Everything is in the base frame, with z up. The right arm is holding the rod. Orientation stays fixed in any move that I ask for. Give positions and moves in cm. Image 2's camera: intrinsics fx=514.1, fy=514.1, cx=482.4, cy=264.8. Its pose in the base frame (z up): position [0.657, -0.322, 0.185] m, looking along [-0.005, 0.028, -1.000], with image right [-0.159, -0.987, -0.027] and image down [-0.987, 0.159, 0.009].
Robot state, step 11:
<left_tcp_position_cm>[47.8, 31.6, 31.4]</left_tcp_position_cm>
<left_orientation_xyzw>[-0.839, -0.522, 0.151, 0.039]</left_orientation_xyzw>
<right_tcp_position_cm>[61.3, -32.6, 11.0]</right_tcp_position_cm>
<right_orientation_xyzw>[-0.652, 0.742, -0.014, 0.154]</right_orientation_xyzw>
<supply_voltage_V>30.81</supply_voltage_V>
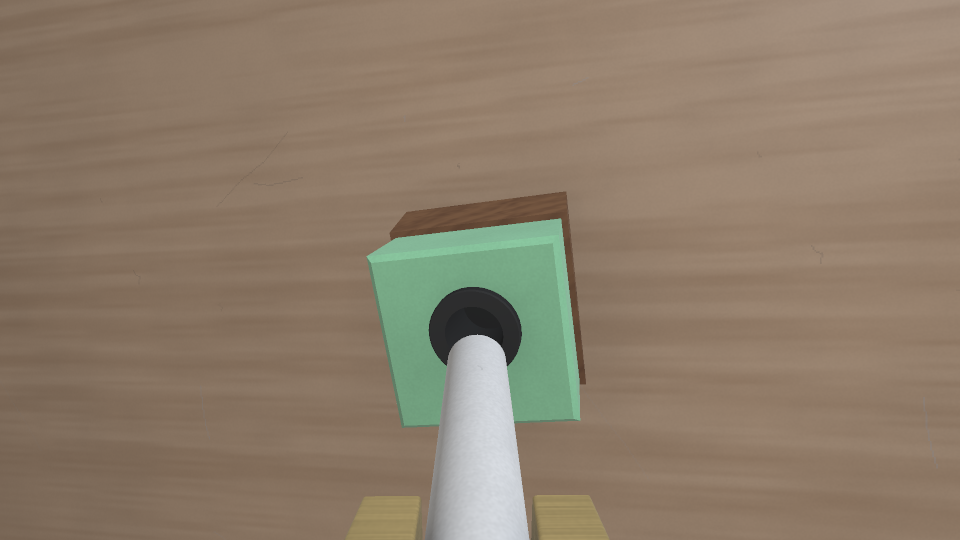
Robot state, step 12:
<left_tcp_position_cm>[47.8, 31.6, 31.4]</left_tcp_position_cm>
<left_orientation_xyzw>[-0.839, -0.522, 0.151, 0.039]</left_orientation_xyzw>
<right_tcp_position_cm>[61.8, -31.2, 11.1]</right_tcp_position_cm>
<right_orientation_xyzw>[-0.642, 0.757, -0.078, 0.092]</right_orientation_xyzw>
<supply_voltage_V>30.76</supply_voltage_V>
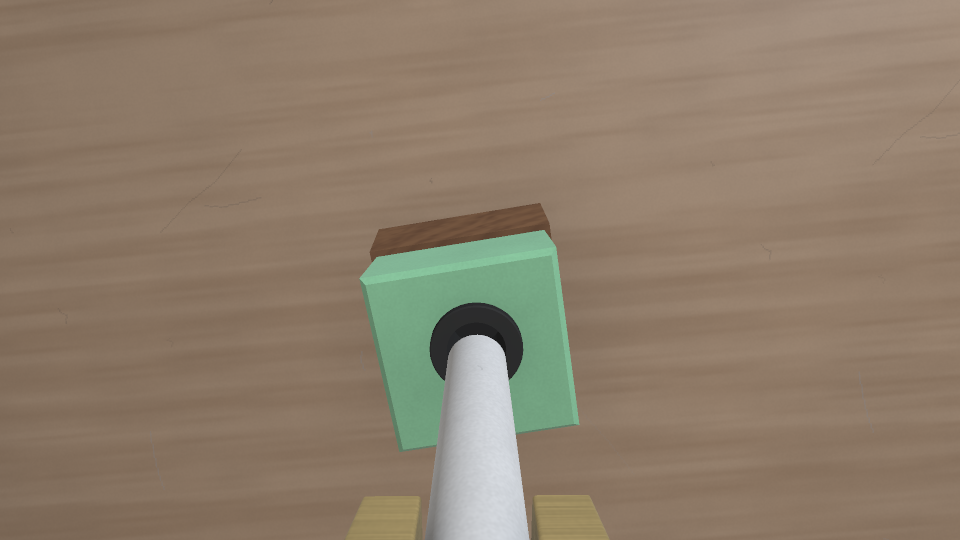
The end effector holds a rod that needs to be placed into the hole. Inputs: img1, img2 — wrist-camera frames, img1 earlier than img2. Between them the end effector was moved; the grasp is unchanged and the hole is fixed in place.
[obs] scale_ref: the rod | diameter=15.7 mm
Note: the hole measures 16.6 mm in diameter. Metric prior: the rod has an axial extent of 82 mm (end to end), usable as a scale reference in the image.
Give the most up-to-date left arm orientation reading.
[-0.839, -0.522, 0.151, 0.039]
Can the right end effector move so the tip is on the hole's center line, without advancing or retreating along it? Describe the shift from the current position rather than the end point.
[0.1, 0.0, 0.0]
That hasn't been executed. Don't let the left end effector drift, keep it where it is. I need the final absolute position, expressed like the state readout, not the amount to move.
[47.8, 31.6, 31.4]
